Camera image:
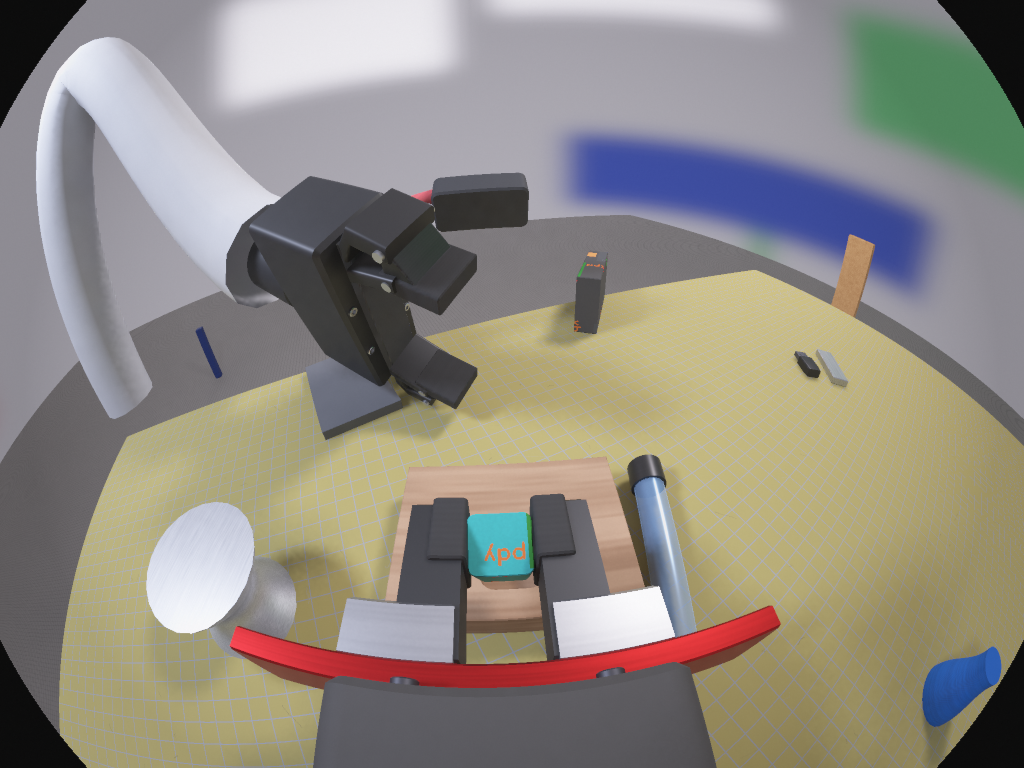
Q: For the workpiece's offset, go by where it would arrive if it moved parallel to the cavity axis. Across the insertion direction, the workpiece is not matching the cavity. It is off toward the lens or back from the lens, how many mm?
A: Toward the lens, 7.8 mm.
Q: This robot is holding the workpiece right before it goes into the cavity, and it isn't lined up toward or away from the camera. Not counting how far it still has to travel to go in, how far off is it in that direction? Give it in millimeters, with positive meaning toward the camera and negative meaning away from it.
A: +7.8 mm
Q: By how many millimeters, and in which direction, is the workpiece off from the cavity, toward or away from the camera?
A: 7.8 mm toward the camera
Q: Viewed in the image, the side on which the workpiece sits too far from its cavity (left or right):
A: Left
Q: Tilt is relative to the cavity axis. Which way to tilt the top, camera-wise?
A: Away from the camera.
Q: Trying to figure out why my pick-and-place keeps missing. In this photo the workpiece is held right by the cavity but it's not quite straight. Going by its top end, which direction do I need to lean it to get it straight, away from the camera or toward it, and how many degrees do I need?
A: Away from the camera, 21°
